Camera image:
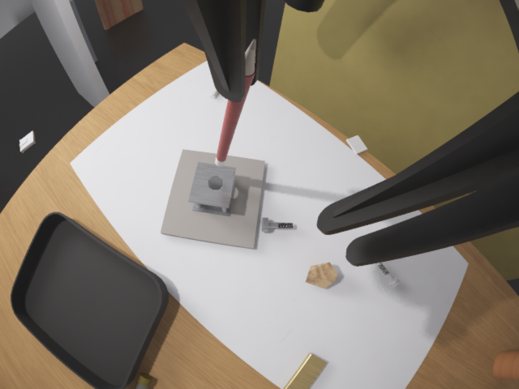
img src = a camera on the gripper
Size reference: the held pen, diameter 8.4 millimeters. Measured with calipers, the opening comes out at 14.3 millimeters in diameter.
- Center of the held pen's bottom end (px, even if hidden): (220, 162)
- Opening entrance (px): (215, 183)
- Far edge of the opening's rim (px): (215, 176)
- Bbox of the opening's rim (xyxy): [208, 176, 223, 190]
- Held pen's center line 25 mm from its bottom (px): (222, 152)
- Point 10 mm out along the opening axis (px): (215, 178)
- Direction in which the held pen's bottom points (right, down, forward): [-0.23, 0.16, 0.96]
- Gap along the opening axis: 25 mm
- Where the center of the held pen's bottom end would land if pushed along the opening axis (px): (221, 175)

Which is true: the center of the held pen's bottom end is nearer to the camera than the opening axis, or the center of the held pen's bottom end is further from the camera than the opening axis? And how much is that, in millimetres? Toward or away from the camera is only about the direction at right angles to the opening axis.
Further, 8 mm

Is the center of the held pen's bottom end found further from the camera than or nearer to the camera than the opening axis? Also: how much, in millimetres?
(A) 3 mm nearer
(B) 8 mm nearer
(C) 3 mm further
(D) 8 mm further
D

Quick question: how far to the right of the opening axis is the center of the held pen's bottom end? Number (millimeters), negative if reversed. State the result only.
6

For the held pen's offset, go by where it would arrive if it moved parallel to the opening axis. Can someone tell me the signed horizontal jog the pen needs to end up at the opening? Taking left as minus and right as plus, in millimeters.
-6 mm

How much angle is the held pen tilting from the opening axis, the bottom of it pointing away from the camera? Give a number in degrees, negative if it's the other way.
13
